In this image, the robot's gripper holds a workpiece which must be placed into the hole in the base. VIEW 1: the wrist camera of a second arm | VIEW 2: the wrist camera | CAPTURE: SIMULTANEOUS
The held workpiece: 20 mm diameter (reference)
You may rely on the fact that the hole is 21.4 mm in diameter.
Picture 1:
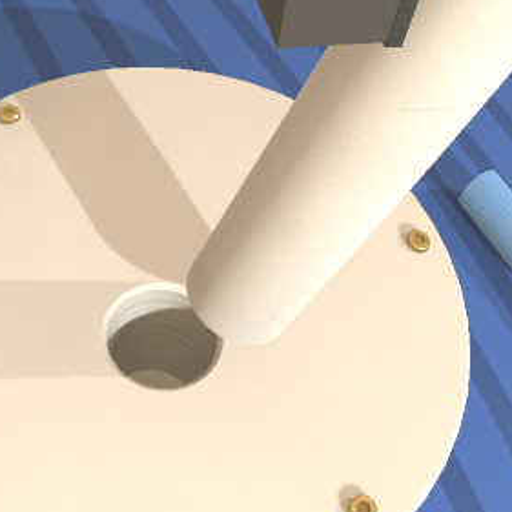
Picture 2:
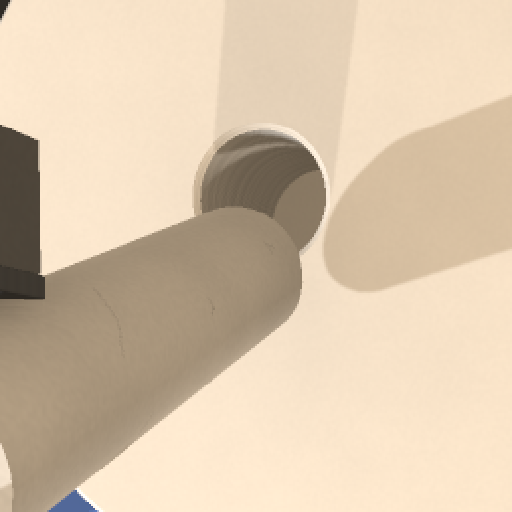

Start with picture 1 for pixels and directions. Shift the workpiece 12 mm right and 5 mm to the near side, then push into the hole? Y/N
No. That move goes the wrong way. Swing the workpiece's back end 14° left and 6° to the near side, pivoting on its tip. Shift the workpiece 12 mm left and 5 mm to the near side. Then push it straight in.
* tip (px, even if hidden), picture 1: (236, 298)
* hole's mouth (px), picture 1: (162, 334)
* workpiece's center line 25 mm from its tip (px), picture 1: (300, 214)
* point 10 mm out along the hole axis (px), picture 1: (166, 308)
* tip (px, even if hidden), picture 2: (241, 272)
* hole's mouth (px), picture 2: (260, 196)
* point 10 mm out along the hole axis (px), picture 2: (238, 186)
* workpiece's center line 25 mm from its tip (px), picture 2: (179, 308)
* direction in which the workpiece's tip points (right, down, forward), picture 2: [0.17, -0.36, 0.92]
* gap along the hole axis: 10 mm
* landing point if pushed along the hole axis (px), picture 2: (263, 277)
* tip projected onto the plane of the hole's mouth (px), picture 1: (227, 326)
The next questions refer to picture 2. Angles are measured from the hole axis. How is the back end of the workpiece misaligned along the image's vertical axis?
Tilted down
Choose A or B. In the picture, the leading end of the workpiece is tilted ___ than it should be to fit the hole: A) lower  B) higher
B
